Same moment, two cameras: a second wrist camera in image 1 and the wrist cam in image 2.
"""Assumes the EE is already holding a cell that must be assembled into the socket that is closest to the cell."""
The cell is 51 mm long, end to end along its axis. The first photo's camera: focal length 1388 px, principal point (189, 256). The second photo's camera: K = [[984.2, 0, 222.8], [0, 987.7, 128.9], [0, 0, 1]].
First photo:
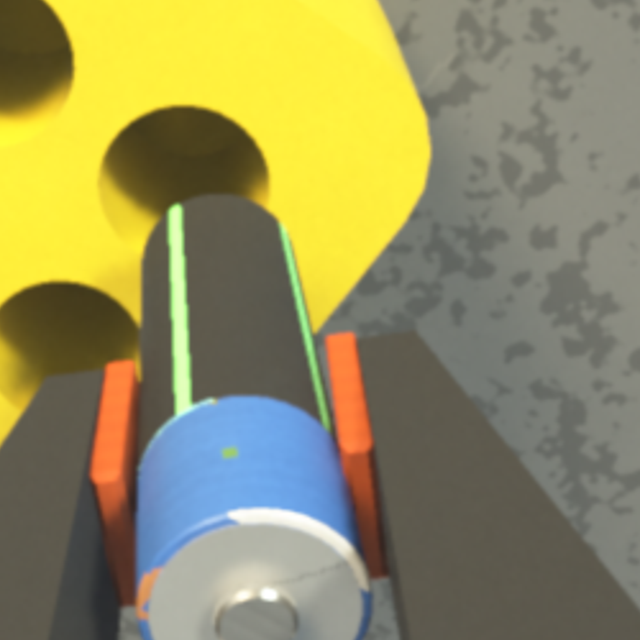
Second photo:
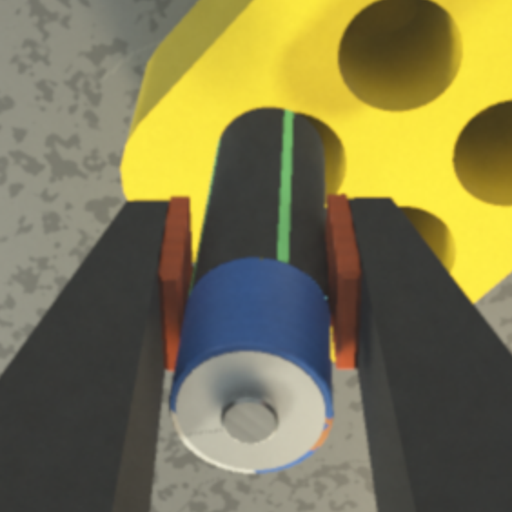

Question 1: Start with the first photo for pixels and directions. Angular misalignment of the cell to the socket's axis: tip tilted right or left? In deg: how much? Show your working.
Tip at (217, 263)
50 mm back along its center line: (255, 612)
If it were straight, that would be at (212, 617)
The difference has a component of 42.6 px right
At about 16.66 px/mm, that's 42.6 / 16.66 = 2.6 mm
Its rear end leans asin(2.6 / 50) = 3° that way, so its tip points left
So: 3° left
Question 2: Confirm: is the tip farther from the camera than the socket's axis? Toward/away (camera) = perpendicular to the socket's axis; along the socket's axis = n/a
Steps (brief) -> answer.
The first photo: tip at (217, 263), socket at (184, 187)
The second photo: tip at (270, 155), socket at (287, 165)
Let g be the gap along the axis, d the offset away from the first photo's camera, and s the offset to the right in the first photo
s ≈ 3.5 mm
In the first photo it looks 6.8 mm out along the axis: 0.38 g + 0.93 d - 0.03 s = 6.8
In the second photo it looks -1.5 mm out along the axis: 0.45 g - 0.86 d - 0.23 s = -1.5
Solving: g = 7.1 mm, d = 4.5 mm
So: yes
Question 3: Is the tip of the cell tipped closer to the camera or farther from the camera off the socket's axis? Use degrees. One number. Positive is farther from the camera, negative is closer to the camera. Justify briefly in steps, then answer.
If it were straight, the cell would be seen about 25° from end-on
It's seen about 25° from end-on
Its rear end leans 25 - 25 = 0°
So: 0
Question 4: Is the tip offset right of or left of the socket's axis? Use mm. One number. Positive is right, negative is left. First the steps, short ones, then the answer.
Tip at (217, 263), socket at (184, 187)
Gap along the axis ≈ 7.1 mm
Pushed straight in, it lands at (218, 232)
Its miss has a component of 36.4 px right
Scale that way ≈ 10.33 px/mm
Offset = 36.4 / 10.33 = 3.5 mm
So: 3.5
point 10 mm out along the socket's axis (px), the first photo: (180, 228)
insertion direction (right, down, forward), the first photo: [0.03, -0.42, 0.91]
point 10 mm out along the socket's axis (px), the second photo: (290, 200)
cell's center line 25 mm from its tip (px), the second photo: (262, 256)
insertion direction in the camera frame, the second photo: [0.03, -0.42, 0.91]
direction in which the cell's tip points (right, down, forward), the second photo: [0.08, -0.42, 0.91]
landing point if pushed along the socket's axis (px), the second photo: (269, 132)
